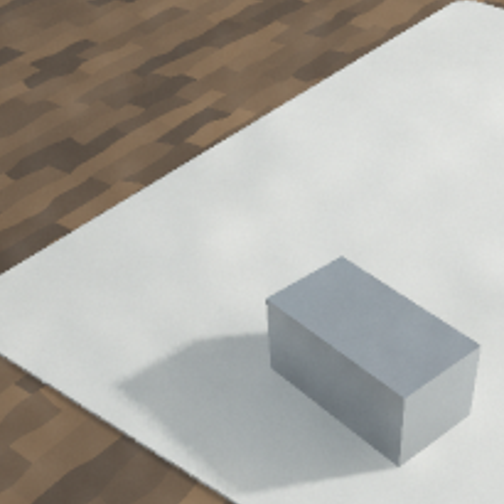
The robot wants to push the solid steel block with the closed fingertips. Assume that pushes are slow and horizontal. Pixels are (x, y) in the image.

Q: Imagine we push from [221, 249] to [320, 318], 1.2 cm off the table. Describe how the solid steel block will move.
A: It slides along with almost no turn.
